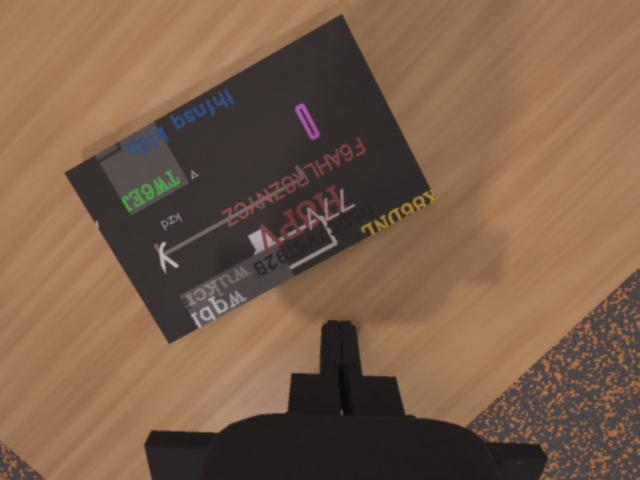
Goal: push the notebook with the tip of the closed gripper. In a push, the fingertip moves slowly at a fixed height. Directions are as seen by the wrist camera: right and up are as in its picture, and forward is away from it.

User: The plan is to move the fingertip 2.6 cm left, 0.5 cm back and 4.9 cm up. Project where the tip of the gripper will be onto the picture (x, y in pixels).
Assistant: [280, 238]

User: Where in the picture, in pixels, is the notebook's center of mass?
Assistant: [254, 187]

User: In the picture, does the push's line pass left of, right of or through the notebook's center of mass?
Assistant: Through it

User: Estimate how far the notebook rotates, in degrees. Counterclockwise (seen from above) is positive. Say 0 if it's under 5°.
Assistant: 0

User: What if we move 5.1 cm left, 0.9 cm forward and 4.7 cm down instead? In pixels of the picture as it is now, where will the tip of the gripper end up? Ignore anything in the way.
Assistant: [234, 431]
